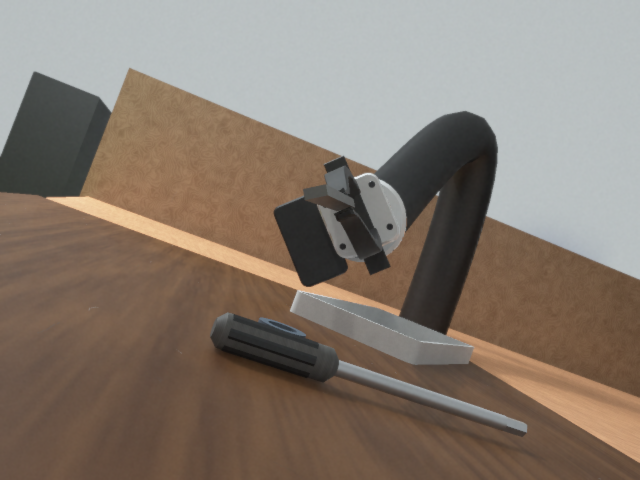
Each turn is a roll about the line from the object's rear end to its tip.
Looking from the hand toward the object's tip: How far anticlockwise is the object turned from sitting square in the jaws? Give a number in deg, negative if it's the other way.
12
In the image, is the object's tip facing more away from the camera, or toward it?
Toward
